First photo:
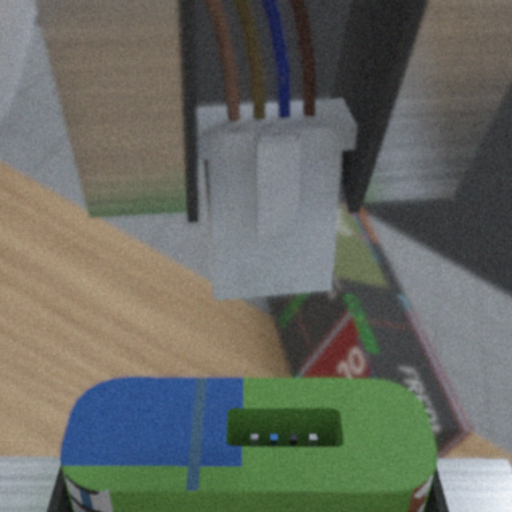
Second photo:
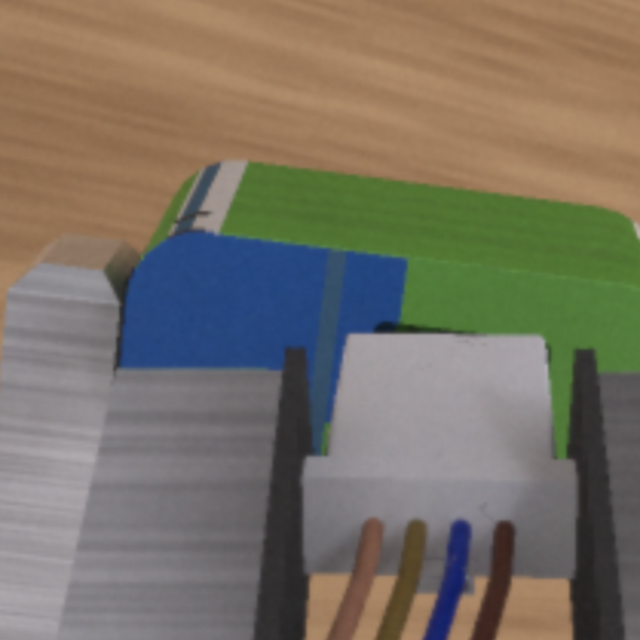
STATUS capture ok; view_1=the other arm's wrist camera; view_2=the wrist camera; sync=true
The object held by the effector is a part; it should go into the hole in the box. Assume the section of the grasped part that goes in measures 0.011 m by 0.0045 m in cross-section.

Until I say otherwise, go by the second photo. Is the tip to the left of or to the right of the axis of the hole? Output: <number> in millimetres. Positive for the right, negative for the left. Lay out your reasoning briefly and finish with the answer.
Tip at (445, 369), hole at (458, 368)
Gap along the axis ≈ 13.8 mm
Pushed straight in, it lands at (445, 281)
Its miss has a component of 12.4 px to the left
Scale that way ≈ 15.48 px/mm
Offset = 12.4 / 15.48 = 0.8 mm
Answer: -0.8
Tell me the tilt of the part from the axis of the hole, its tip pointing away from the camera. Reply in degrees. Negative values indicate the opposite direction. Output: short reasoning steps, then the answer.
Tip at (445, 369)
10 mm back along its center line: (442, 456)
If it were straight, that would be at (445, 451)
The difference has a component of 4.9 px further from the camera
At about 18.39 px/mm, that's 4.9 / 18.39 = 0.3 mm
Its rear end leans asin(0.3 / 10) = 2° that way, so its tip points nearer to the camera
Answer: -2
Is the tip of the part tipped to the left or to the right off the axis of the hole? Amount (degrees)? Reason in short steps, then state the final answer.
Tip at (445, 369)
10 mm back along its center line: (442, 456)
If it were straight, that would be at (445, 451)
The difference has a component of 3.9 px to the left
At about 20.1 px/mm, that's 3.9 / 20.1 = 0.2 mm
Its rear end leans asin(0.2 / 10) = 1° that way, so its tip points to the right
Answer: 1 deg right
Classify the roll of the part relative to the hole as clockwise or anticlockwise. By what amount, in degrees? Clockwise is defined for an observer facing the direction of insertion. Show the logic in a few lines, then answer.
Across its tip, its midline runs from (347, 368) to (544, 370)
Matched to the hole, that would run from (347, 356) to (543, 382)
So it's rolled about 7° anticlockwise
Answer: 7 deg anticlockwise
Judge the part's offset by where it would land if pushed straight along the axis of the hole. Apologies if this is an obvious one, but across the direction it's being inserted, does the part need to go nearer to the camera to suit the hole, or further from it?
further
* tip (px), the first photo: (270, 282)
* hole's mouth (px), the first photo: (284, 426)
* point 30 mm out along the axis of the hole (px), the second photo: (464, 630)
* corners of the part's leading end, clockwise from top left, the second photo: (346, 330), (545, 333), (543, 407), (347, 404)
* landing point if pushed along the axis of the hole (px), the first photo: (267, 385)
